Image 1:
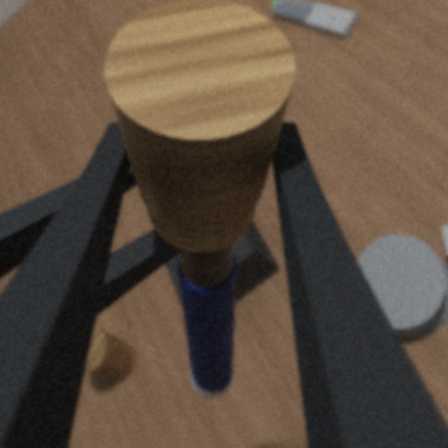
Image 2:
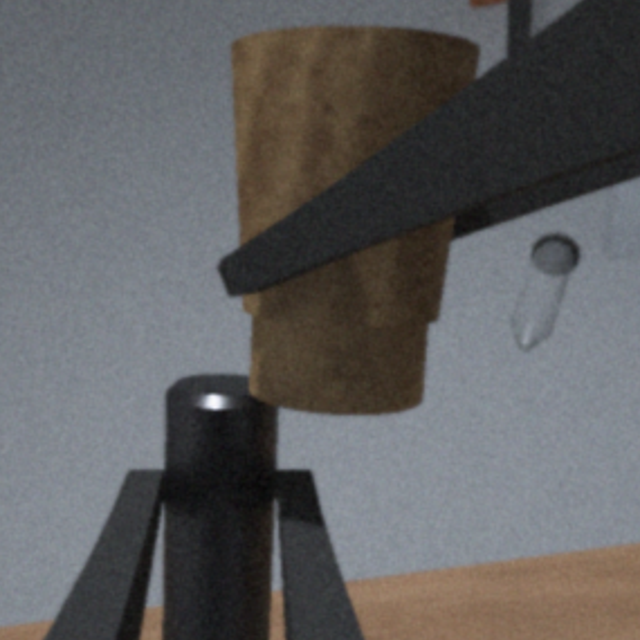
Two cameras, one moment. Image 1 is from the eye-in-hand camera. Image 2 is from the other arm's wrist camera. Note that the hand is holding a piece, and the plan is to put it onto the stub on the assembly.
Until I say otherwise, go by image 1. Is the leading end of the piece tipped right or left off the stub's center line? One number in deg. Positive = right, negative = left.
-1
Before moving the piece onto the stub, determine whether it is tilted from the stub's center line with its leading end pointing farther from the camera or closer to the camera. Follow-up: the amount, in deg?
1° closer
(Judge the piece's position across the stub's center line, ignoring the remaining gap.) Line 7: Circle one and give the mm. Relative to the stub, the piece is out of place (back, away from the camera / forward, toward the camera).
Forward, toward the camera, 15 mm
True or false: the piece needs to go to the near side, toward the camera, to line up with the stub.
False
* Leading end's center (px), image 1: (201,201)
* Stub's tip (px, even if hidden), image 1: (200,136)
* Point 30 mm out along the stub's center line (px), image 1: (195,33)
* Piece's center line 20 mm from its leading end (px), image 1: (200,138)
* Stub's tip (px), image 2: (222,384)
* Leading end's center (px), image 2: (335,394)
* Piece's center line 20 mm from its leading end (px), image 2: (344,222)
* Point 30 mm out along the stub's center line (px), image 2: (229,139)
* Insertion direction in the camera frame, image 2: [-0.03, 0.98, 0.20]
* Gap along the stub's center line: 1 mm
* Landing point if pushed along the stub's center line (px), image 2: (334,403)
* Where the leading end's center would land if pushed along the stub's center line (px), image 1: (201,204)
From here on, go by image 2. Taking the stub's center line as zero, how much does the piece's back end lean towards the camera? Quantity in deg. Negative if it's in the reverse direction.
-1
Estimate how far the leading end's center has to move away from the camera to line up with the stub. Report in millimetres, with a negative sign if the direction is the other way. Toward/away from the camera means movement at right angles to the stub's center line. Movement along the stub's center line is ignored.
+7
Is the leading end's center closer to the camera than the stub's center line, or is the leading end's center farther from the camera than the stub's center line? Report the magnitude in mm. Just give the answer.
7 mm closer
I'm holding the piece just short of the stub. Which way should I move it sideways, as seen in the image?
Left.
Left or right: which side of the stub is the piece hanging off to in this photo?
right
